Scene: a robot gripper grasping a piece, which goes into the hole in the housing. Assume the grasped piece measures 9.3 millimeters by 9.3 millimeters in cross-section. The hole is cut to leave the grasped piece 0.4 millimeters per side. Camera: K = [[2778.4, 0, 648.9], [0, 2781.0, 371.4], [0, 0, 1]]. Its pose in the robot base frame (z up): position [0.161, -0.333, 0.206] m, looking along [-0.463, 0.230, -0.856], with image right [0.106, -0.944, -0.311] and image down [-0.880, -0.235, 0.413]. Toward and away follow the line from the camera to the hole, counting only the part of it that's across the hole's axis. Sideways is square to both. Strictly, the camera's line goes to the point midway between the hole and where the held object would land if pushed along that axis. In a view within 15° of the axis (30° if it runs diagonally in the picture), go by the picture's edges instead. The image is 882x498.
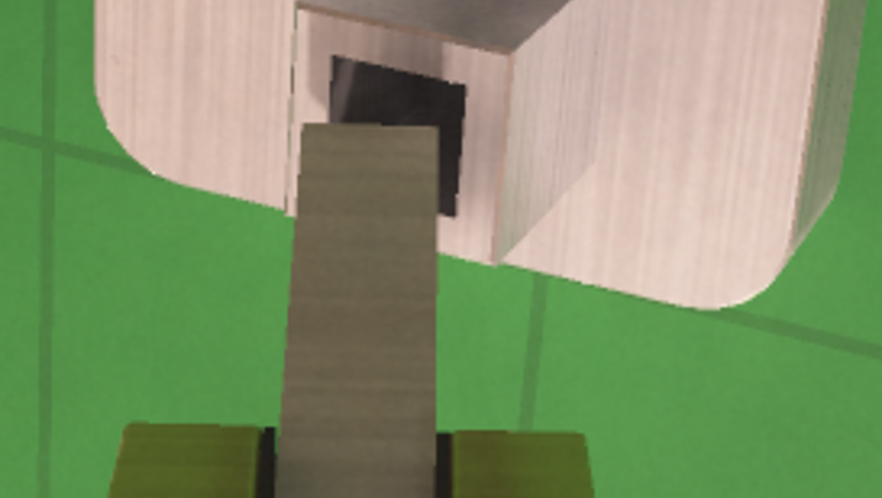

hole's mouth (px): (394, 137)
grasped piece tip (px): (369, 179)
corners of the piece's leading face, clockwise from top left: (301, 122), (438, 127), (434, 235), (302, 231)
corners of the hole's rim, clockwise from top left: (331, 54), (467, 85), (456, 218), (324, 186)
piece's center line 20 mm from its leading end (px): (361, 365)
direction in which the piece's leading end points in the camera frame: [-0.05, -0.65, 0.76]
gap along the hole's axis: 3.9 mm
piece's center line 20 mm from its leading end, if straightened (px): (244, 291)
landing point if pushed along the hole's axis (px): (391, 160)

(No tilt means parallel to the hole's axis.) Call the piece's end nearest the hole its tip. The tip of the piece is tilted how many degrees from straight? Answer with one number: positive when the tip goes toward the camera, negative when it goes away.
-5°

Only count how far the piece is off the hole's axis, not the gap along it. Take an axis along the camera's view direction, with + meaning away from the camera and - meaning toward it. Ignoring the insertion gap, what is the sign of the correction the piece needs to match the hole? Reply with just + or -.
-

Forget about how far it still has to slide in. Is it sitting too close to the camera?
No

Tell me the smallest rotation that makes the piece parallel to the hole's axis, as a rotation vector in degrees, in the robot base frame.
[-22, 12, 0]

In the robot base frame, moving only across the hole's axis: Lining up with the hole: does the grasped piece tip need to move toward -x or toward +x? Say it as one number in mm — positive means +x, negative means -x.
1.8

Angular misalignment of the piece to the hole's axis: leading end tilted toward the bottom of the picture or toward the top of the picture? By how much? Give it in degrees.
25° up

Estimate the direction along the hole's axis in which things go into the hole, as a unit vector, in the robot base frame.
[0.00, 0.00, -1.00]

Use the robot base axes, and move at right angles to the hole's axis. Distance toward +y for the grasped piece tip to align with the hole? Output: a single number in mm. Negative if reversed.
-0.1
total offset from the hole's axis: 1.8 mm
